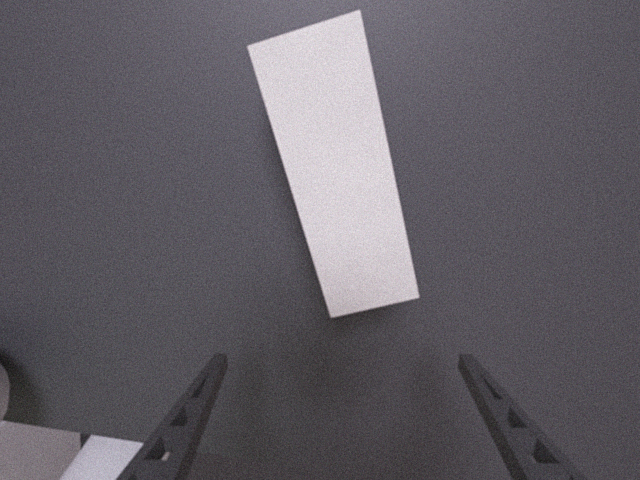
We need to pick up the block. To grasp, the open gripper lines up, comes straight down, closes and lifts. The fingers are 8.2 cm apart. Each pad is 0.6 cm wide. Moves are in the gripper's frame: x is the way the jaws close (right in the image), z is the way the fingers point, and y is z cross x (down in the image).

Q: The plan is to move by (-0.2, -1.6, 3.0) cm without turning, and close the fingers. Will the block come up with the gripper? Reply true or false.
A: false

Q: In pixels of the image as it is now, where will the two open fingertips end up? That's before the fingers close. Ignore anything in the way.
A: (236, 280) and (433, 280)

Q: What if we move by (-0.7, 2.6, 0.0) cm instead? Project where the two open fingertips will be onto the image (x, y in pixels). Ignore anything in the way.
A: (216, 416) and (432, 418)

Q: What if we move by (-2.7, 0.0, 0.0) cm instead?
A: (152, 360) and (382, 360)

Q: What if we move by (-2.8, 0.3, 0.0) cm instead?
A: (150, 366) and (378, 367)
